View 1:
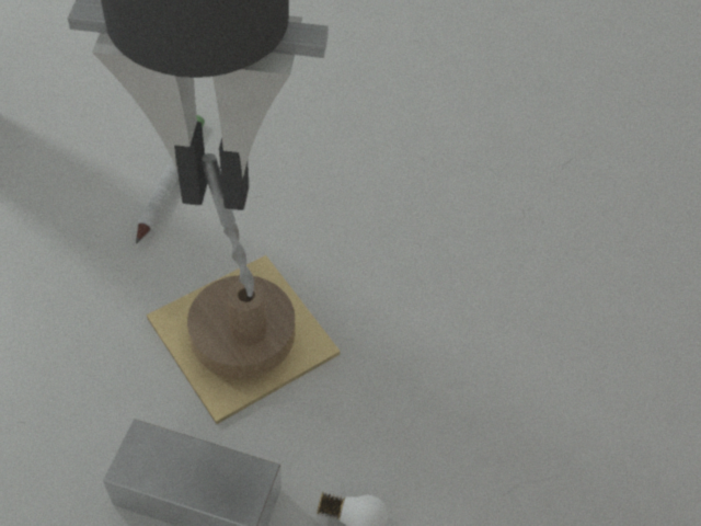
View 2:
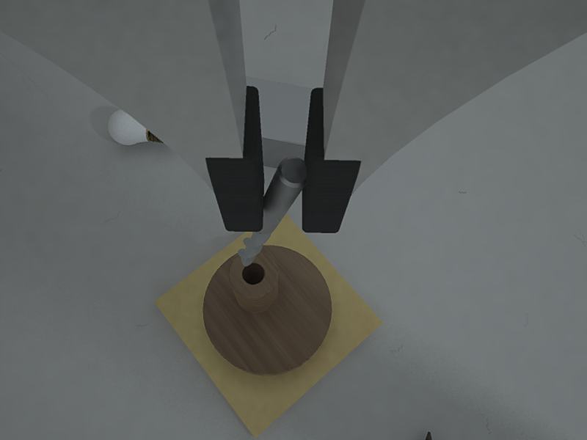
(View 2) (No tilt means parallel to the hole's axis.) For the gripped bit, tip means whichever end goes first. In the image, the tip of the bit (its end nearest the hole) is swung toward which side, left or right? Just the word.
left

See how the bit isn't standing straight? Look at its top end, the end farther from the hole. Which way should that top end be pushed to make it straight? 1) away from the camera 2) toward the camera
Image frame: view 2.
1

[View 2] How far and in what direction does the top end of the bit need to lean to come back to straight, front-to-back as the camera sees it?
7° away from the camera

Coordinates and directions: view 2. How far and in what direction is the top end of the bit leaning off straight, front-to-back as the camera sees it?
7° toward the camera

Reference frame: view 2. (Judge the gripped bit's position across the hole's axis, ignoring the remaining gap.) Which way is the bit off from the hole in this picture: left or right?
left

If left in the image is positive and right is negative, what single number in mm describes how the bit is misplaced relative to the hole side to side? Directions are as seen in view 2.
+2 mm

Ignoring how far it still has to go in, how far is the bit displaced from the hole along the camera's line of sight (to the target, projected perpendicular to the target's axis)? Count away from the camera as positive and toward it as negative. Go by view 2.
+4 mm

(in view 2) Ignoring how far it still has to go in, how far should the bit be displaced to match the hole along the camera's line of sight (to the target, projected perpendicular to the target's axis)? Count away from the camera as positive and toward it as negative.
-4 mm
